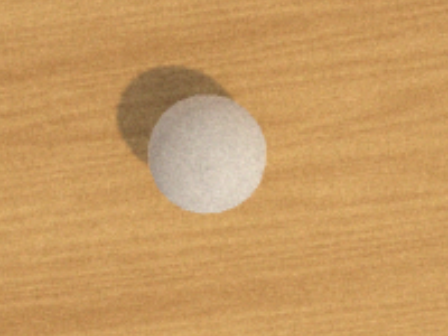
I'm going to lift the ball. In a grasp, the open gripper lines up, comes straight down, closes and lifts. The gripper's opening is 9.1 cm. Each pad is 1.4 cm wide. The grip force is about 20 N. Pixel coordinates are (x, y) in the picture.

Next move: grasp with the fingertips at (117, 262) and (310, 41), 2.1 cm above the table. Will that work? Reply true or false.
true
